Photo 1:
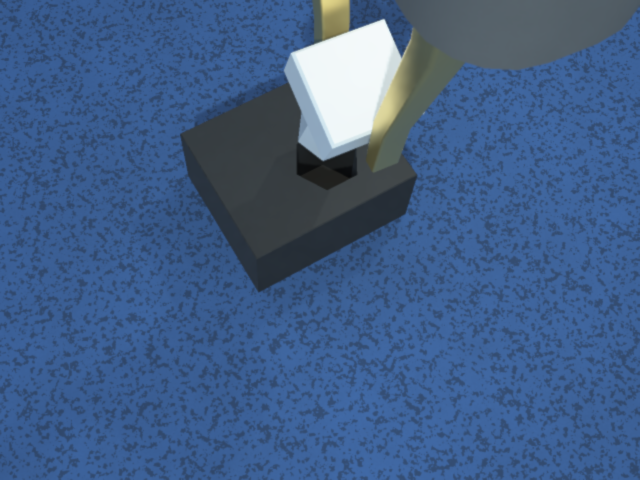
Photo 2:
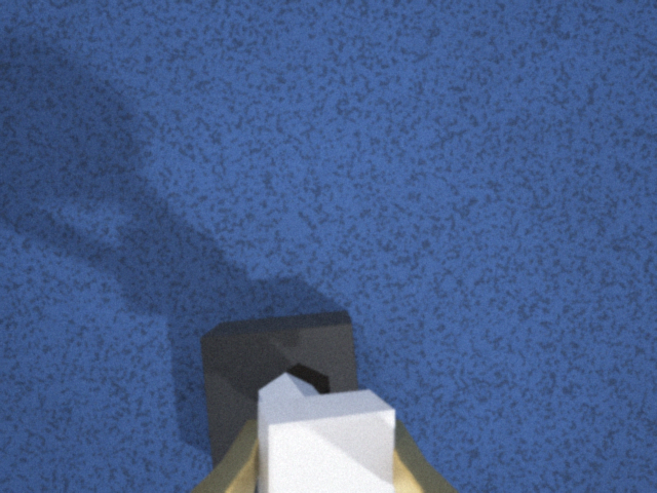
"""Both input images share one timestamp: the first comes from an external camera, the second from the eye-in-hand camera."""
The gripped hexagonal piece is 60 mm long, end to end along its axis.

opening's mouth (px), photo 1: (326, 159)
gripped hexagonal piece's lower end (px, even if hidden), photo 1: (325, 131)
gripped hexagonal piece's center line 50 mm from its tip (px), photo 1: (352, 91)
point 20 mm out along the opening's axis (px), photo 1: (329, 132)
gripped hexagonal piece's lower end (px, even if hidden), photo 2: (284, 402)
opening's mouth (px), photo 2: (301, 396)
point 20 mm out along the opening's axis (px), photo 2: (298, 415)
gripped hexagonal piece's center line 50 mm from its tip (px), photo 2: (324, 466)
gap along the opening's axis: 11.5 mm
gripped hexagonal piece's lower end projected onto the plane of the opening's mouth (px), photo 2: (287, 392)
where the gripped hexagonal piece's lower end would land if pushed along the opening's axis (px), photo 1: (324, 146)
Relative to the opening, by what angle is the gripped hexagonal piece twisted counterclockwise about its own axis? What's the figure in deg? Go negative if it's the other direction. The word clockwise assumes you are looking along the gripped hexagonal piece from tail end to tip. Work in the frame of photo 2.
-6
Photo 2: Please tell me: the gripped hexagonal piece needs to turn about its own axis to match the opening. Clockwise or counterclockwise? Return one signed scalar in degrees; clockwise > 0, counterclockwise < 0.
-6
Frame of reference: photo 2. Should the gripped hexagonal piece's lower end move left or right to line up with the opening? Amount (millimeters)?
right, 5.8 mm
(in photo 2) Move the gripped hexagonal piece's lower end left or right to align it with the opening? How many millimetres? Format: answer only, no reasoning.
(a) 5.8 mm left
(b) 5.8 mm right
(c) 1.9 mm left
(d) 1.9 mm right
b
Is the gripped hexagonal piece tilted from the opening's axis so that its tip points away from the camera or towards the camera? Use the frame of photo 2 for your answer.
away
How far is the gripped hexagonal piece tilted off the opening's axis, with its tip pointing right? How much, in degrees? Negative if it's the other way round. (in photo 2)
-17
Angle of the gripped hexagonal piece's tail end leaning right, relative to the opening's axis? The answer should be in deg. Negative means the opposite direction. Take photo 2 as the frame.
17
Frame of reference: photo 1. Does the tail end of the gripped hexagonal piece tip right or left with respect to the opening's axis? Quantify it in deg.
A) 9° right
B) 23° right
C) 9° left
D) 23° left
A
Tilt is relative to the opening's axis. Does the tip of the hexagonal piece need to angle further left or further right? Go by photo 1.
Further right
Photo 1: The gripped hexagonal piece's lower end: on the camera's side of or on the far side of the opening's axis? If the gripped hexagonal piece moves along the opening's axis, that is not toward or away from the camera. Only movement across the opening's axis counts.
far side
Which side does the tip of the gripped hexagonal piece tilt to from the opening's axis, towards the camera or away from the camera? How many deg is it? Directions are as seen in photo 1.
away, 15°
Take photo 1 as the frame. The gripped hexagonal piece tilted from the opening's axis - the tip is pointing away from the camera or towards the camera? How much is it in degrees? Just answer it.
away, 15°
